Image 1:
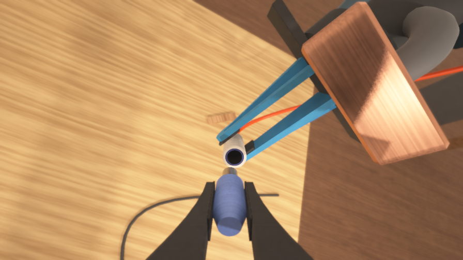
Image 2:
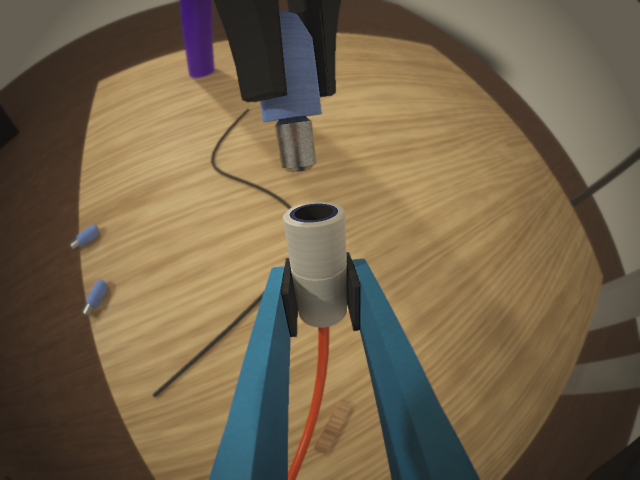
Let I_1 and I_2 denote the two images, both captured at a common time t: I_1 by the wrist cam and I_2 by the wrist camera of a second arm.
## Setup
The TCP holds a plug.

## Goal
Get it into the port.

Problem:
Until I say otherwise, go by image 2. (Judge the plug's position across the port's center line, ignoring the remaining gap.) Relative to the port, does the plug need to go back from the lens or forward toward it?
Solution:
Forward toward the lens, 6.3 mm.

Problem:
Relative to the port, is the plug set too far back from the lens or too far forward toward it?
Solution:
Too far back from the lens, 6.3 mm.

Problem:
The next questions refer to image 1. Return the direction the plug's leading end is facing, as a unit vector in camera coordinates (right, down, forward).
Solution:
[0.01, -0.30, 0.96]

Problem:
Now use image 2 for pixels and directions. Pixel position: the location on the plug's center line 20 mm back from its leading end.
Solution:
[289, 95]

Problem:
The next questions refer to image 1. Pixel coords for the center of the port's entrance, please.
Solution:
[234, 157]

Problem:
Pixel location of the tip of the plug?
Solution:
[230, 172]

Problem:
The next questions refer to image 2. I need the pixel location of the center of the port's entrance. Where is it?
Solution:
[313, 212]

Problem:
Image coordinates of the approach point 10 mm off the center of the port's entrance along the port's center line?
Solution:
[310, 174]

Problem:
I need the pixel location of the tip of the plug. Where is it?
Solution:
[299, 169]

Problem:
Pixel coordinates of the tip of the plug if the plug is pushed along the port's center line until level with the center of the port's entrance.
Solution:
[303, 204]

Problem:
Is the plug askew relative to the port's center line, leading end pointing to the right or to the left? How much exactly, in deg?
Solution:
2° right

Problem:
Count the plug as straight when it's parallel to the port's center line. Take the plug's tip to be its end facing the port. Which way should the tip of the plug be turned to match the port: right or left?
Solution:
Left

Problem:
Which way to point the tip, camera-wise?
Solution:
Away from the camera.

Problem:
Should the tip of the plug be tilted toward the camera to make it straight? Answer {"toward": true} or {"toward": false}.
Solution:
{"toward": false}

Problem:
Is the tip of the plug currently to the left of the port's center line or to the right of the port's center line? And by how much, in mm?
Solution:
2.6 mm left

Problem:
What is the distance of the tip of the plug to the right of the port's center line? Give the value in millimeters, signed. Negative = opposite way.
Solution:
-2.6

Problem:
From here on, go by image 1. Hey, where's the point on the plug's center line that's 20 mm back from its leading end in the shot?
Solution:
[229, 192]

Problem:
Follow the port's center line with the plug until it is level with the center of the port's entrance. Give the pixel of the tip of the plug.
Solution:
[229, 165]

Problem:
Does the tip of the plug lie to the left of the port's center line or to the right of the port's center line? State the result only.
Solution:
Left

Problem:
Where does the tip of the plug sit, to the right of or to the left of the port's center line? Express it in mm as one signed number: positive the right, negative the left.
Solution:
-3.3
